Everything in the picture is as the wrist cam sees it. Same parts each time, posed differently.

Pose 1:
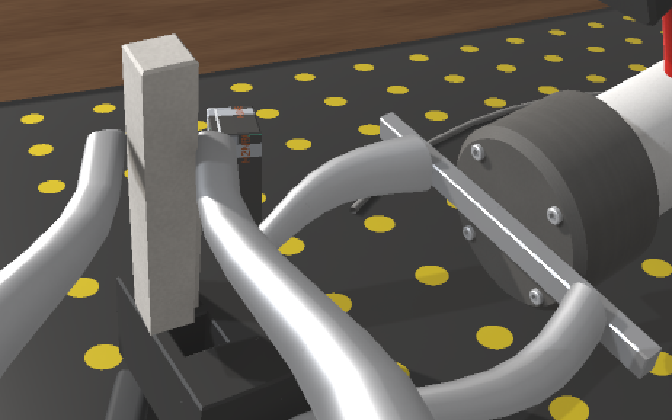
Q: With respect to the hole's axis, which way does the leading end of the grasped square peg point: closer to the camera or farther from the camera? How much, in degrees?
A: 6 deg farther
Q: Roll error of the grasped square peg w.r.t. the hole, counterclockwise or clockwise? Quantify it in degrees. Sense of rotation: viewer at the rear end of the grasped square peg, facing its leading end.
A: 4 deg clockwise
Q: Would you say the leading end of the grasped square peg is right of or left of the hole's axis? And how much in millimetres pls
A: 7.4 mm left
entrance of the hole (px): (196, 333)
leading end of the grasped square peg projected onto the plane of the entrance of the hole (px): (164, 349)

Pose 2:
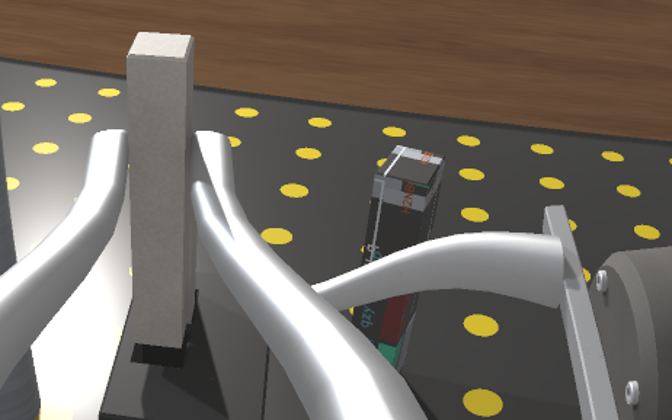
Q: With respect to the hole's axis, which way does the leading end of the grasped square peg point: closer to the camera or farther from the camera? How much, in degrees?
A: 0 deg
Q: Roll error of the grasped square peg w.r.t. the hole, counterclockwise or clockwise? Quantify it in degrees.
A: 0 deg
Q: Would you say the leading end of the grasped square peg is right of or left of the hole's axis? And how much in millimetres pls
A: 0.0 mm
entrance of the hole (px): (161, 346)
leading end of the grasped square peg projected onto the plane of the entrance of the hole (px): (161, 345)

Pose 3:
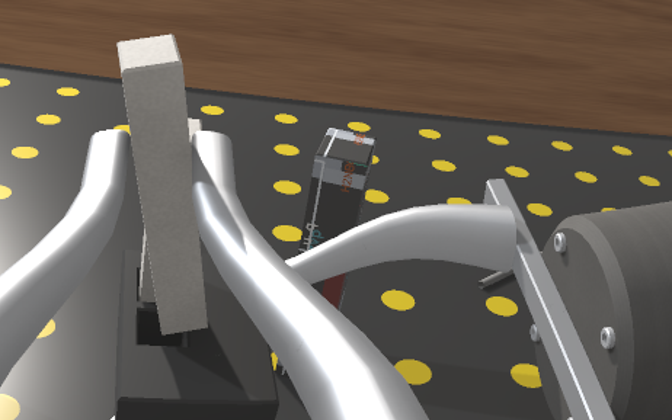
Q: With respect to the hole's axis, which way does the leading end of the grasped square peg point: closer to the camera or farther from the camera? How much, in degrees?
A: 6 deg farther
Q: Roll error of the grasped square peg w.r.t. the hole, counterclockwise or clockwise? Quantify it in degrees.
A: 6 deg counterclockwise
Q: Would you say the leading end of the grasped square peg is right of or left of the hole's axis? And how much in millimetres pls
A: 3.8 mm right
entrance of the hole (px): (162, 327)
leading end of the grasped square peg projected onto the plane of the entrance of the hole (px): (180, 326)

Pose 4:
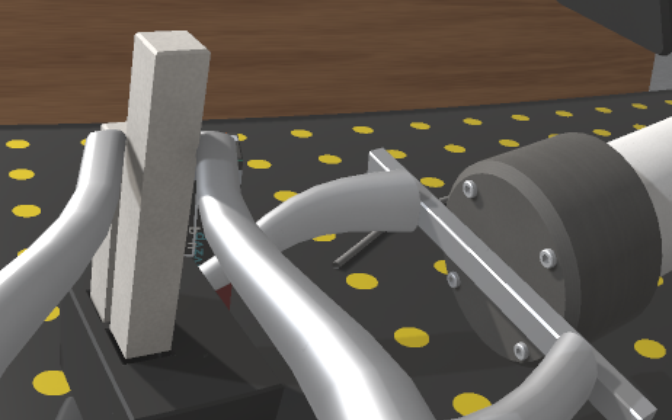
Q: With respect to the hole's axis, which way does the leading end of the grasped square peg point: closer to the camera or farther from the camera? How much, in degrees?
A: 0 deg
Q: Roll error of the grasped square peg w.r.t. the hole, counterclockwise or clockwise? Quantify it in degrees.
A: 0 deg
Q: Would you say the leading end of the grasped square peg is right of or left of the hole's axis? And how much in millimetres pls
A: 0.1 mm left
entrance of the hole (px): (139, 341)
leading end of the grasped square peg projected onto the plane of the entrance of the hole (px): (139, 341)

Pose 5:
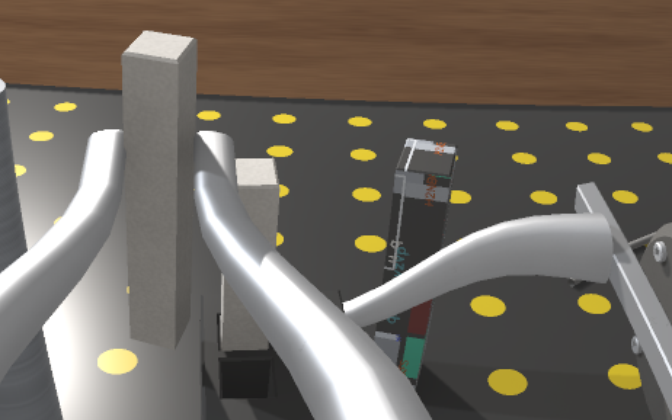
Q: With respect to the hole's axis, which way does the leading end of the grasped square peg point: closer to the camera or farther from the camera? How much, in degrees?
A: 0 deg
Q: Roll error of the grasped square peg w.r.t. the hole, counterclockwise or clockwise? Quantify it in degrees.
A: 19 deg clockwise
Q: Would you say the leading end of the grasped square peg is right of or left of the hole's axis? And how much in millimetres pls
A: 18.4 mm left
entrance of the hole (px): (247, 377)
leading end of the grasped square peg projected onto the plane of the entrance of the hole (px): (161, 342)

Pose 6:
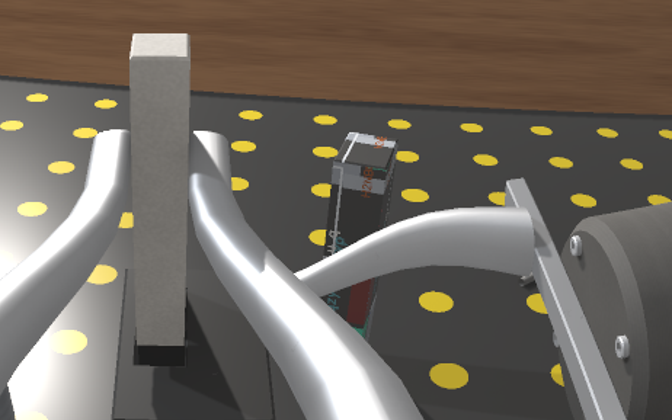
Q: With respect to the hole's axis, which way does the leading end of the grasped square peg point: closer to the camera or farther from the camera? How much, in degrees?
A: 0 deg
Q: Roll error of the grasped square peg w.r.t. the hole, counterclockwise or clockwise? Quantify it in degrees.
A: 0 deg
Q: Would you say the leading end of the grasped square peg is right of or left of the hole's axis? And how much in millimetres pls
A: 0.0 mm
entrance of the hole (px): (161, 346)
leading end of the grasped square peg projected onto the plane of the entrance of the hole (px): (161, 346)

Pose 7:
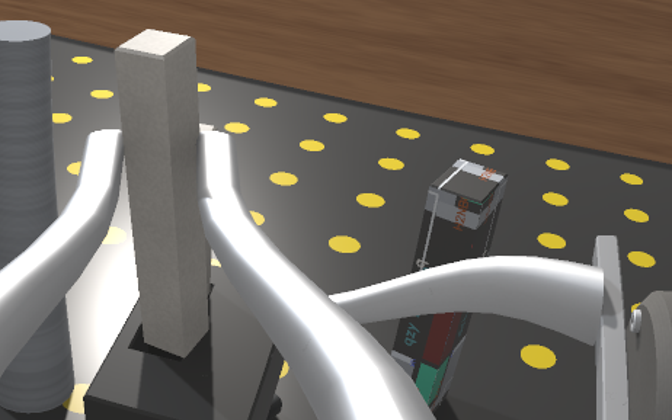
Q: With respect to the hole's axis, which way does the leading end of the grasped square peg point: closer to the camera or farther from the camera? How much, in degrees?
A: 3 deg closer
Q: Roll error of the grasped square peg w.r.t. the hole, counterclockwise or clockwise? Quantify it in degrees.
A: 13 deg clockwise
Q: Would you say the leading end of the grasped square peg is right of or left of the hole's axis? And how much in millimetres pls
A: 3.0 mm right
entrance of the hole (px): (162, 336)
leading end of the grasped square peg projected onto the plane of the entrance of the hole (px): (176, 339)

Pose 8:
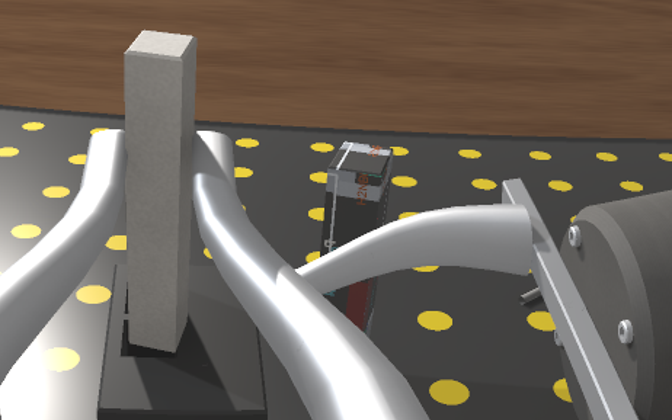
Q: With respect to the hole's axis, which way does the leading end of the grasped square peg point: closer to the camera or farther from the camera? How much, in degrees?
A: 2 deg farther
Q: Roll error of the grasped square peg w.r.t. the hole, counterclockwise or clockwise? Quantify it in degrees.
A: 14 deg clockwise
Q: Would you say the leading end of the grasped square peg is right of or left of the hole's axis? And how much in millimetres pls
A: 1.9 mm right
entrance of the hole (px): (149, 338)
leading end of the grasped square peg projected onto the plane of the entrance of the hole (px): (158, 335)
